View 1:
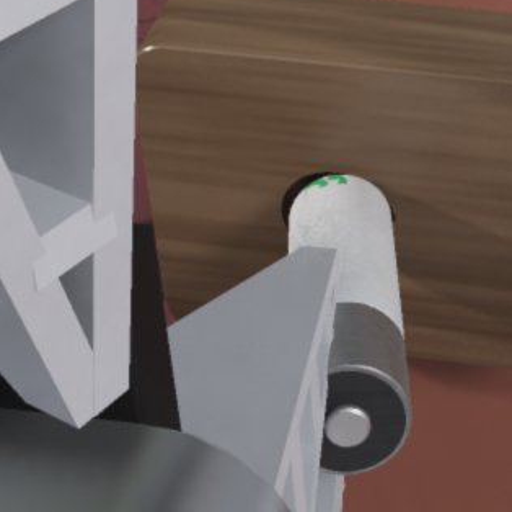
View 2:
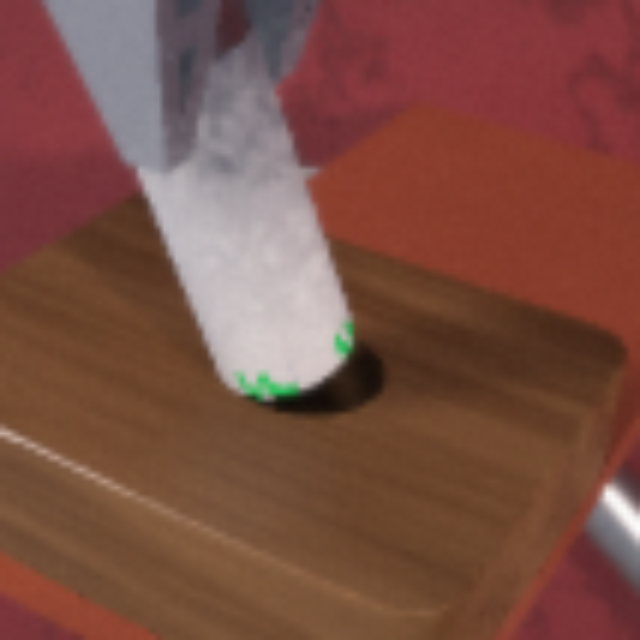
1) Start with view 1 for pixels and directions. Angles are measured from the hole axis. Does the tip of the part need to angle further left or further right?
Further right
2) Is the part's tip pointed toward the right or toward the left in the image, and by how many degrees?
Toward the left, 9°
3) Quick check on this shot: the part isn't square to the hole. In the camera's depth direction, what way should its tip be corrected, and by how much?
Toward the camera, 19°
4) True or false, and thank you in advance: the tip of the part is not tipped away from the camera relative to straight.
False
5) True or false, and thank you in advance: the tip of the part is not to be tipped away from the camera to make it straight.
True
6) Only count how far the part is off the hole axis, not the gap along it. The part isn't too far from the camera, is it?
No, it isn't.
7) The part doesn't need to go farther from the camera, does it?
Yes, it does.
